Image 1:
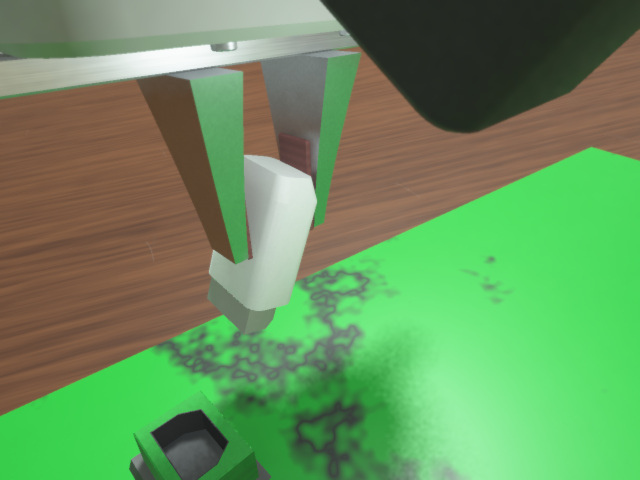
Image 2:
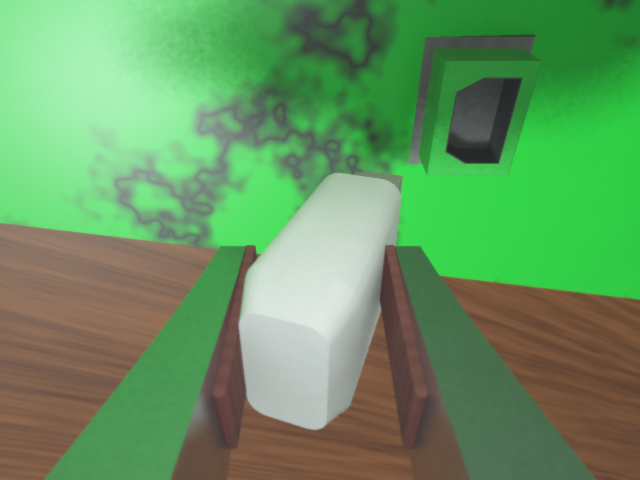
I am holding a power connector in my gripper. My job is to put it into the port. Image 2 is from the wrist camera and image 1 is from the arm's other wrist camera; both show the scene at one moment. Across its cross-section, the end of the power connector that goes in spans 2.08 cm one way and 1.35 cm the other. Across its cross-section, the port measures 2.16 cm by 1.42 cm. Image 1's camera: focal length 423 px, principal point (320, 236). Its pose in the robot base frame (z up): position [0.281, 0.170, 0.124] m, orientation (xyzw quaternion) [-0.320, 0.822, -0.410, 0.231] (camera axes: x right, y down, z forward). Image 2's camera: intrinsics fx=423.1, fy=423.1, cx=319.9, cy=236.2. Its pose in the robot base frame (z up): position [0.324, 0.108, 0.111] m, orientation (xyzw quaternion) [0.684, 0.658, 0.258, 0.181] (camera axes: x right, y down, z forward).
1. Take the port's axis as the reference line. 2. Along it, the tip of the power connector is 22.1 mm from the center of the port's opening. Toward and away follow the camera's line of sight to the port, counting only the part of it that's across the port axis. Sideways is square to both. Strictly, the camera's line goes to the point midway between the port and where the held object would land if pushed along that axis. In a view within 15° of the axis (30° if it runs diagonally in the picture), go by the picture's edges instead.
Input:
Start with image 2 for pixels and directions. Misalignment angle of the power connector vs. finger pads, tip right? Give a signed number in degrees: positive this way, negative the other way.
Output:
+18.7

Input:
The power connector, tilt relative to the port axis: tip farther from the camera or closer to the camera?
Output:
farther

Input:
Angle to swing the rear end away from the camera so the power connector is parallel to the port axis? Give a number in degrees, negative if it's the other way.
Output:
+13.9

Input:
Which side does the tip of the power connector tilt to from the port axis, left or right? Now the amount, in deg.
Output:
13.8 deg right

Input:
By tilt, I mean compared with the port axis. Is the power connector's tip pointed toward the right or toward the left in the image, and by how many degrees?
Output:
Toward the right, 13.8°
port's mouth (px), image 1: (191, 441)
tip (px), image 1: (242, 312)
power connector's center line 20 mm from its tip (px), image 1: (255, 255)
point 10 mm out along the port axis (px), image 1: (185, 417)
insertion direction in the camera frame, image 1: [0.03, 0.87, 0.49]
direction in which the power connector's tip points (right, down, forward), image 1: [-0.26, 0.91, 0.33]
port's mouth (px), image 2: (480, 123)
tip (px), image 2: (367, 214)
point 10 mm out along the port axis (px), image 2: (493, 139)
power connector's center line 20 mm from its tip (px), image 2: (343, 261)
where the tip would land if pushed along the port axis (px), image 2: (360, 168)
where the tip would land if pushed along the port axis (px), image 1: (250, 362)

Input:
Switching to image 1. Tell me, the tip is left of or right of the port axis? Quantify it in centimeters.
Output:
2.2 cm right

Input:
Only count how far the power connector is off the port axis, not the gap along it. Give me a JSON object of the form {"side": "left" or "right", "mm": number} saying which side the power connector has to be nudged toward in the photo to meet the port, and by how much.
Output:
{"side": "left", "mm": 22}

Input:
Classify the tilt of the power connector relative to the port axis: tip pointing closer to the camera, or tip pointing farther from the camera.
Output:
closer

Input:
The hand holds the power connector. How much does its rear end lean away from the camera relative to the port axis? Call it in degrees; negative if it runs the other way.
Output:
+2.6
